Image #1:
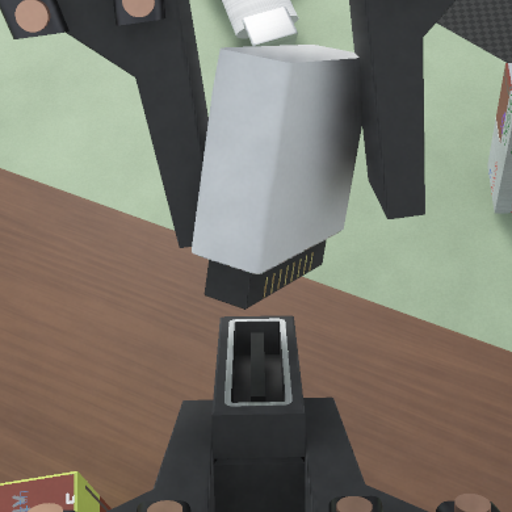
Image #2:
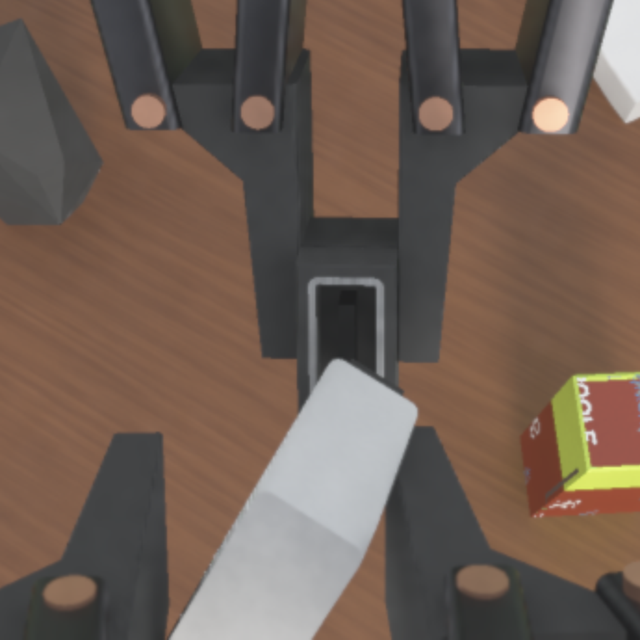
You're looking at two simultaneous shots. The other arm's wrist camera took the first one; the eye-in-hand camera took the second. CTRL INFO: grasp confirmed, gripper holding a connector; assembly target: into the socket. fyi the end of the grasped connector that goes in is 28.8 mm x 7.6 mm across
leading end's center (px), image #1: (267, 279)
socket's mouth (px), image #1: (257, 357)
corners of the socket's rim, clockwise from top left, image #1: (234, 321), (279, 320), (285, 402), (230, 403)
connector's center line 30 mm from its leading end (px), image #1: (294, 105)
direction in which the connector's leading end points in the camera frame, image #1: [-0.15, 0.95, 0.26]
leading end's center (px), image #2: (326, 458)
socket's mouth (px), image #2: (346, 385)
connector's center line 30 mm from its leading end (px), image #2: (262, 591)
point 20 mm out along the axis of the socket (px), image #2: (336, 453)
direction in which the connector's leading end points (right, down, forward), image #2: [0.25, -0.23, 0.94]
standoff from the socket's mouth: 12.1 mm
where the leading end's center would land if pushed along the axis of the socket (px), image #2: (333, 417)
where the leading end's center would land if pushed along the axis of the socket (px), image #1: (268, 344)
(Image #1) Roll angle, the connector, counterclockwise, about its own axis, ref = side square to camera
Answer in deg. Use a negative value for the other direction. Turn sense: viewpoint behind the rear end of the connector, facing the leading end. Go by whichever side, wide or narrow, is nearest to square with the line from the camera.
-25
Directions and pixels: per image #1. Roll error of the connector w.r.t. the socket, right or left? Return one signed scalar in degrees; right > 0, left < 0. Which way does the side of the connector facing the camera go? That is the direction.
-29
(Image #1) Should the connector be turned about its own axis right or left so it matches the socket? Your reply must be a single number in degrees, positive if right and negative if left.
29
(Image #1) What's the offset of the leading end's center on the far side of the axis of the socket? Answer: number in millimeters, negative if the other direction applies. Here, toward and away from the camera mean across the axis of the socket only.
4.9
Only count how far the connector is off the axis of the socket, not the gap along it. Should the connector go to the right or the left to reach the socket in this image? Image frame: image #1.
The left
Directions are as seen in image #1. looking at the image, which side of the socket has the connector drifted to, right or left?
right
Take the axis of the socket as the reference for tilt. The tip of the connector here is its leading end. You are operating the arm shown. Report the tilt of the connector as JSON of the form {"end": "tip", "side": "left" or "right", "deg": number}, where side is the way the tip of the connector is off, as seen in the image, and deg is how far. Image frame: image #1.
{"end": "tip", "side": "left", "deg": 9}
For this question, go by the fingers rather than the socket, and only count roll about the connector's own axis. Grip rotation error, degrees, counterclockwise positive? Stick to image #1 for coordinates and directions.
-29°
